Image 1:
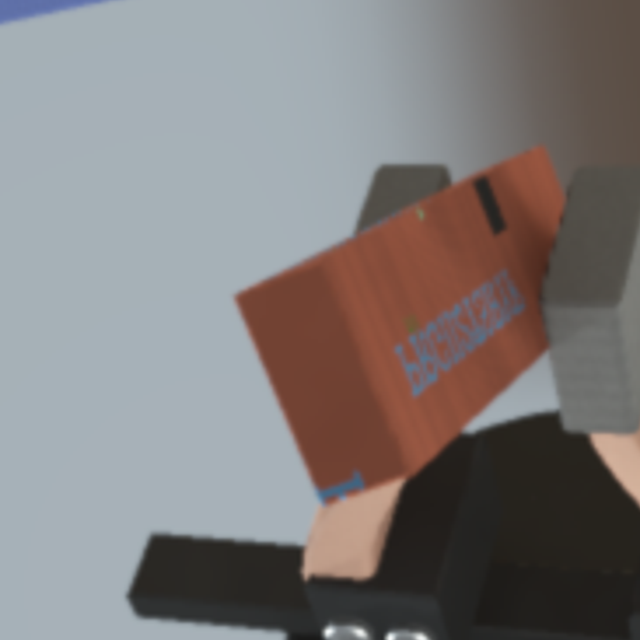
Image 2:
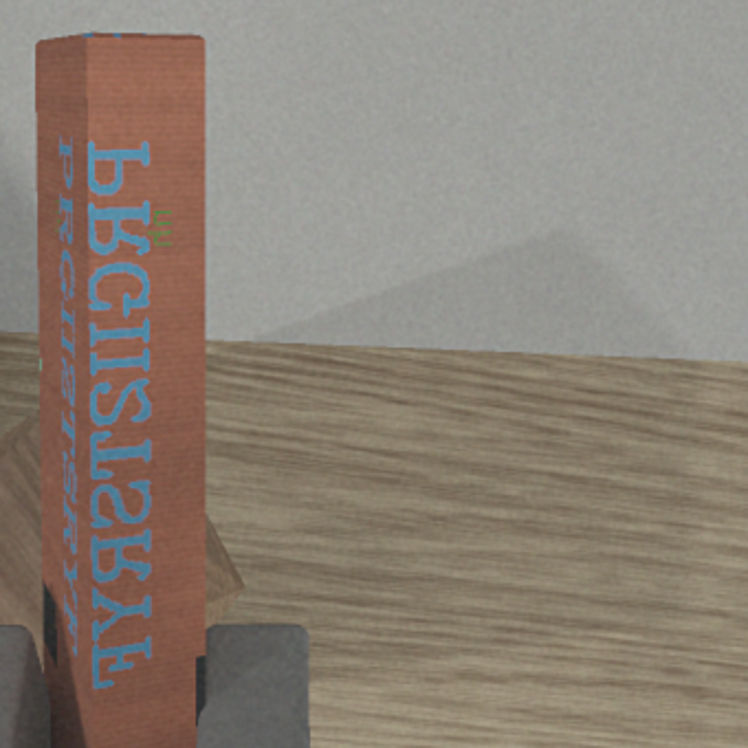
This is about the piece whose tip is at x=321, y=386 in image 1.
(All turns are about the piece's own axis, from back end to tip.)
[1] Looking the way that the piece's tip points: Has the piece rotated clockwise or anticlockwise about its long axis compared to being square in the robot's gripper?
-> clockwise
